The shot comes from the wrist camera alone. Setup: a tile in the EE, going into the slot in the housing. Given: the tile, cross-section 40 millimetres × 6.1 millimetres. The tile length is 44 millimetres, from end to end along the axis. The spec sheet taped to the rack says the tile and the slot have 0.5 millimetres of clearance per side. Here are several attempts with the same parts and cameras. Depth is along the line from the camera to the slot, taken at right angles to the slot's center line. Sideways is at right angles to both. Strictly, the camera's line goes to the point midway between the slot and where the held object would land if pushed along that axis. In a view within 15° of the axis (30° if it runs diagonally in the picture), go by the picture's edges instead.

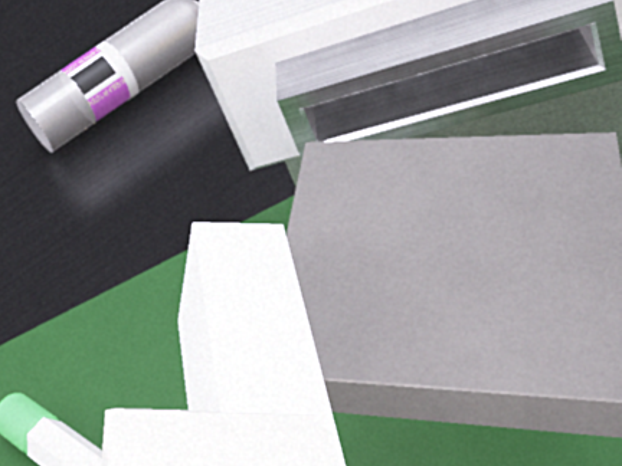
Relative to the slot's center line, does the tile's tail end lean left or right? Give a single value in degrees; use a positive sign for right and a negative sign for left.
-10

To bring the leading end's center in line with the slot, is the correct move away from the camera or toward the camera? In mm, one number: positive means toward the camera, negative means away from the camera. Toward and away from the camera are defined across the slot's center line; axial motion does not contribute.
3

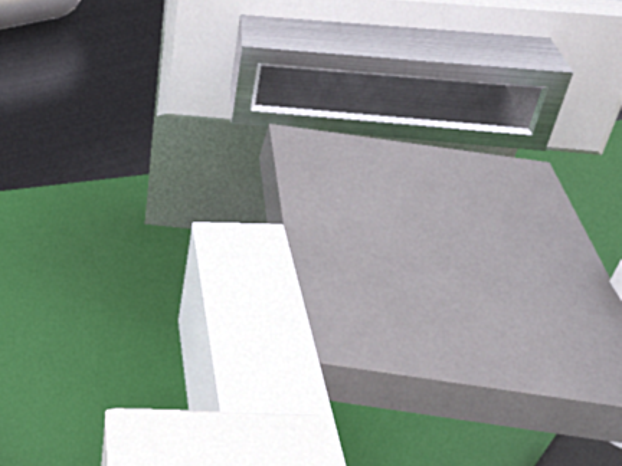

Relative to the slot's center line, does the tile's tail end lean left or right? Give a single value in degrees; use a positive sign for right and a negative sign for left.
1

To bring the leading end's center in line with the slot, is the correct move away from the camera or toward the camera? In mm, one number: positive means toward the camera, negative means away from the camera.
4

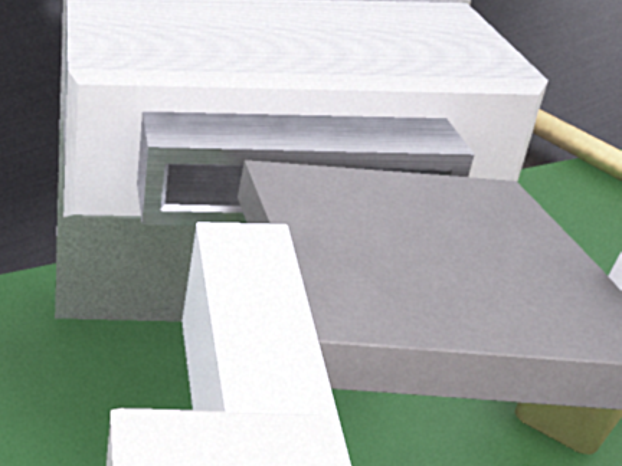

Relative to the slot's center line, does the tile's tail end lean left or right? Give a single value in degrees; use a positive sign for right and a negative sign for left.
2

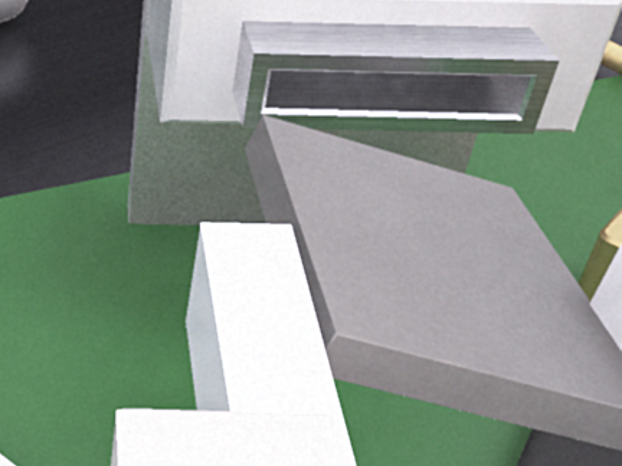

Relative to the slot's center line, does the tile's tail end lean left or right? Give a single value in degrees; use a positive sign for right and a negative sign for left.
0

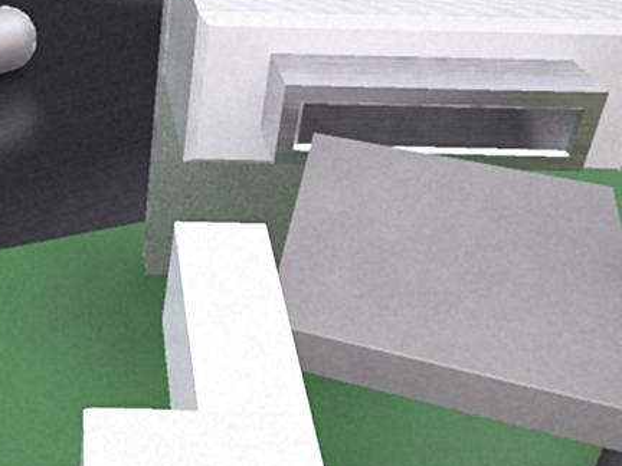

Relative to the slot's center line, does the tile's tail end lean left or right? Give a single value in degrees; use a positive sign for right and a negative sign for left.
-16

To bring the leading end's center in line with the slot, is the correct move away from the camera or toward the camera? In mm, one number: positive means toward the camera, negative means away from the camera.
2

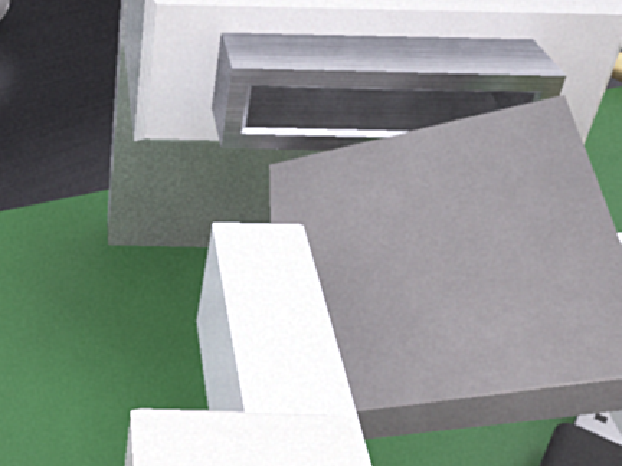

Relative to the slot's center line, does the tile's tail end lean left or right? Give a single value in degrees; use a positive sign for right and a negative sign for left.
-12

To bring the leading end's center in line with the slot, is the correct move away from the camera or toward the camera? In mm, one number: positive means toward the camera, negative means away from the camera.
3

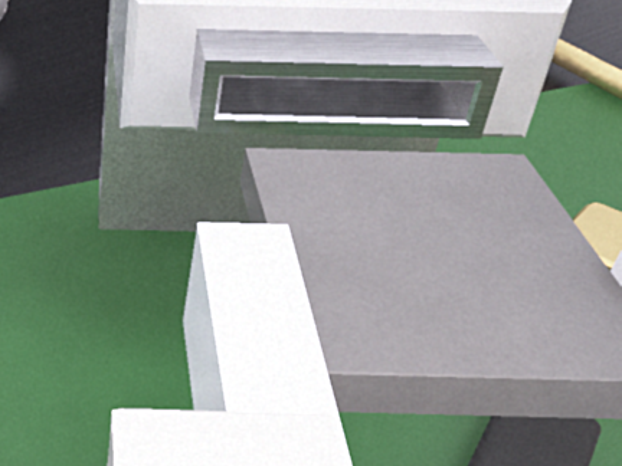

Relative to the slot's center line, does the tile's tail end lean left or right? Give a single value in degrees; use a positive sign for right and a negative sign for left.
0

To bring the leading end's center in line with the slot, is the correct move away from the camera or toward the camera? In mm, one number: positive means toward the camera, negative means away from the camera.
0

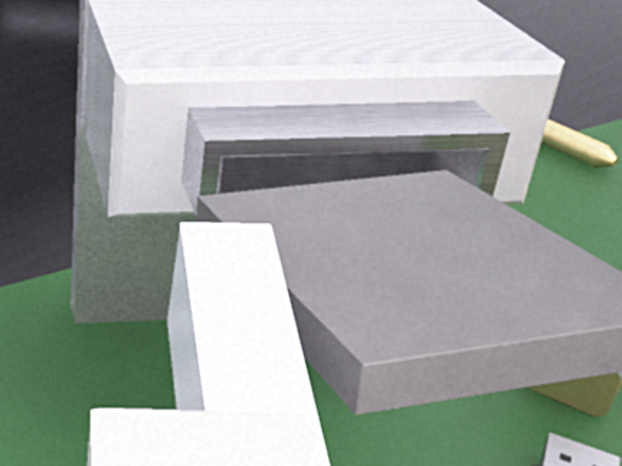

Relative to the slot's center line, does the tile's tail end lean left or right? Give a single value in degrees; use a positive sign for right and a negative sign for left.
11
